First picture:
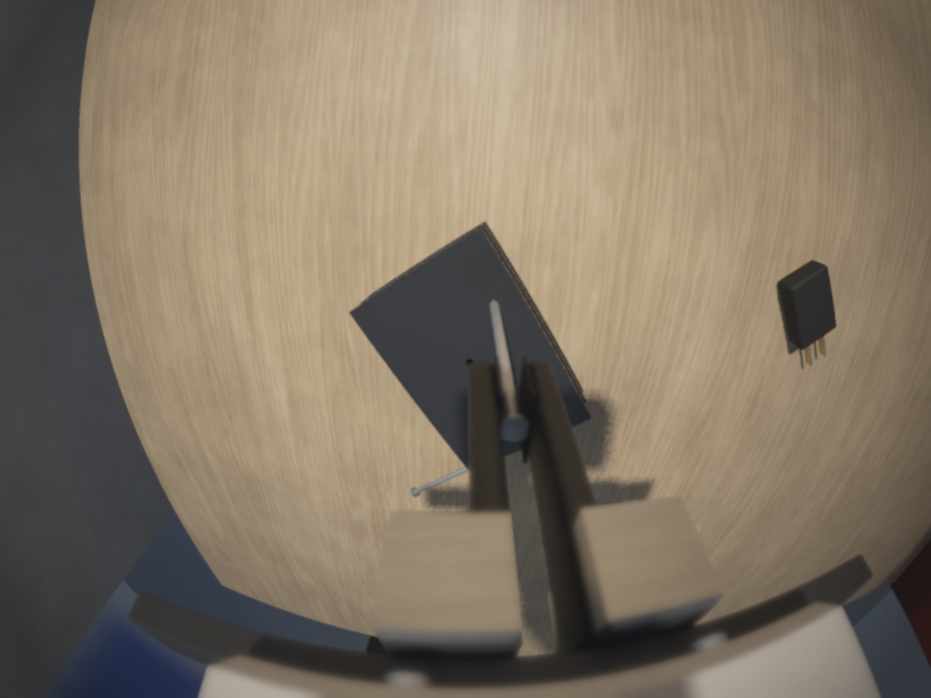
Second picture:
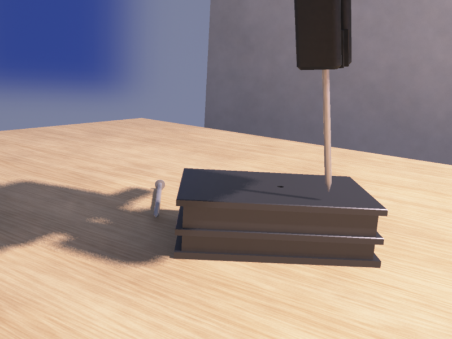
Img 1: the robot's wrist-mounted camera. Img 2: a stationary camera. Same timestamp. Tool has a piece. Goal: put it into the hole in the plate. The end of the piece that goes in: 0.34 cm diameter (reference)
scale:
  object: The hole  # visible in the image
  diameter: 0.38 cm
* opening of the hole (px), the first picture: [469, 362]
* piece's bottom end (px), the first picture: [493, 300]
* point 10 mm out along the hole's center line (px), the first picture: [467, 373]
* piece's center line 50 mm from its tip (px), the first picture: [504, 366]
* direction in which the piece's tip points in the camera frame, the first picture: [0.00, -0.49, 0.87]
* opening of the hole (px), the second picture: [280, 186]
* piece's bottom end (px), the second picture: [328, 192]
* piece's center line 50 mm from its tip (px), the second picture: [326, 91]
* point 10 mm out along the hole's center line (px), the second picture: [281, 168]
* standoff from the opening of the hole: 4.6 mm
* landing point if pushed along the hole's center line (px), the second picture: [327, 200]
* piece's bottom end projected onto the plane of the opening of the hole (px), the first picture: [493, 297]

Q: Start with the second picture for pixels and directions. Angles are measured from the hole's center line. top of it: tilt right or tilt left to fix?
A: right

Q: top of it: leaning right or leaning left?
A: left

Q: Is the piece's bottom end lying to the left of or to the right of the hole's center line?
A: right

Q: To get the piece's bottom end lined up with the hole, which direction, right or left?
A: left

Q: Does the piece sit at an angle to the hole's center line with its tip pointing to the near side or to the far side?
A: far side

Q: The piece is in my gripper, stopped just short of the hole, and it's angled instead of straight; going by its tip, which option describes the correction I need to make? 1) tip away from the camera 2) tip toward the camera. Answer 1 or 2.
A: 2

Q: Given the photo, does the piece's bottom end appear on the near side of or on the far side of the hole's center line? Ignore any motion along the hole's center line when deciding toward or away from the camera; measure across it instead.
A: near side

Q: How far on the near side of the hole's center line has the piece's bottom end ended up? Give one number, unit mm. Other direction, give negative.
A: 20.2

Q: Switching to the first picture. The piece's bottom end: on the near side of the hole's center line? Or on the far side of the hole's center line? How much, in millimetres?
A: near side, 31.8 mm
